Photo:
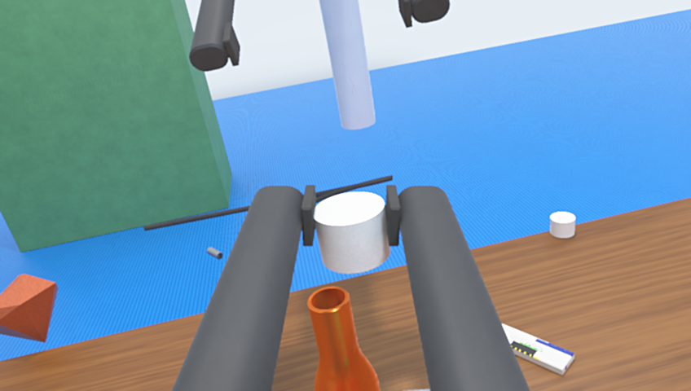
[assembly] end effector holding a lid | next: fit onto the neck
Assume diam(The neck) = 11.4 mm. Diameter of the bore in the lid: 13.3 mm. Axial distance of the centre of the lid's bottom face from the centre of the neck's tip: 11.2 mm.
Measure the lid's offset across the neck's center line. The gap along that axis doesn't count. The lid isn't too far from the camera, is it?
Yes, it is.
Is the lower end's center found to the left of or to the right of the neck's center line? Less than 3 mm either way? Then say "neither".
right
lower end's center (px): [356, 254]
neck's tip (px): [328, 298]
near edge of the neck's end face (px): [329, 311]
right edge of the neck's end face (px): [348, 294]
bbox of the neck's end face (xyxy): [307, 285, 349, 312]
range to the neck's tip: 13.7 cm
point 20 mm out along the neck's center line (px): [314, 234]
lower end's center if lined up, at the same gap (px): [320, 263]
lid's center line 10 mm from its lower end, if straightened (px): [350, 221]
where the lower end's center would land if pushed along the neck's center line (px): [362, 289]
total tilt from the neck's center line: 0°
